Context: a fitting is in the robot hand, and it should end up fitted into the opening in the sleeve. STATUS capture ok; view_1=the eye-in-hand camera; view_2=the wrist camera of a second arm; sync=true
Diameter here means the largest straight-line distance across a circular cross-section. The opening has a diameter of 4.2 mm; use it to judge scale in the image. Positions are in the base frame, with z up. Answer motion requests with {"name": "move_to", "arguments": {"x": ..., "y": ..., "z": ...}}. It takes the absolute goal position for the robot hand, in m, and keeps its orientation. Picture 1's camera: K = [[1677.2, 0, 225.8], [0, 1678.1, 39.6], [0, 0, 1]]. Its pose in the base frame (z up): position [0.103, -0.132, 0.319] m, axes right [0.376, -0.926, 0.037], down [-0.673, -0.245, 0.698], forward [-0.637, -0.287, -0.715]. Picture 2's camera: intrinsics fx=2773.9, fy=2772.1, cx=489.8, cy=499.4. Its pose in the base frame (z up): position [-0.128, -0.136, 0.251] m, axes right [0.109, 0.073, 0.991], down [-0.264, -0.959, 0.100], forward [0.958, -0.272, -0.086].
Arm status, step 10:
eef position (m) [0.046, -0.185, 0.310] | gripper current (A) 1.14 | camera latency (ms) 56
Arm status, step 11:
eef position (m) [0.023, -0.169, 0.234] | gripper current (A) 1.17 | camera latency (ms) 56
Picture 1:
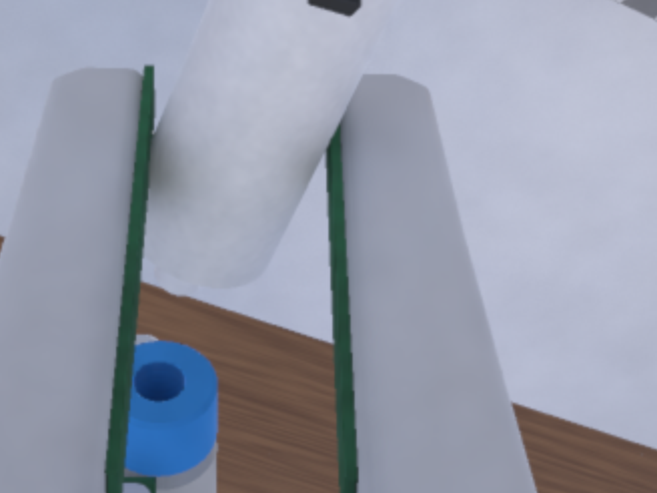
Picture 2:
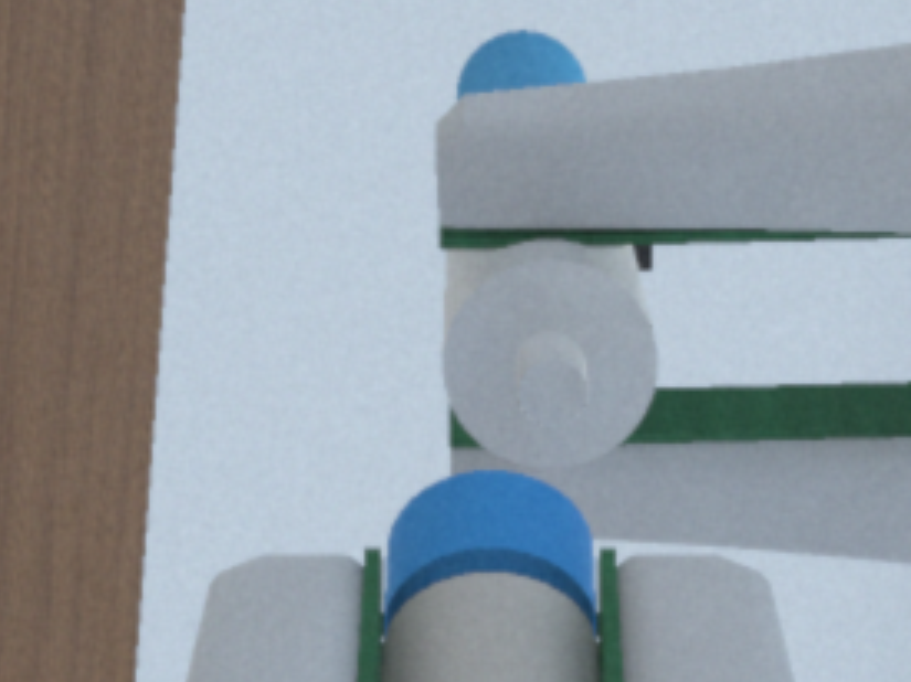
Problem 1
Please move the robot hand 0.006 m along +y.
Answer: {"name": "move_to", "arguments": {"x": 0.023, "y": -0.163, "z": 0.234}}
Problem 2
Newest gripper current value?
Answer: 1.17 A
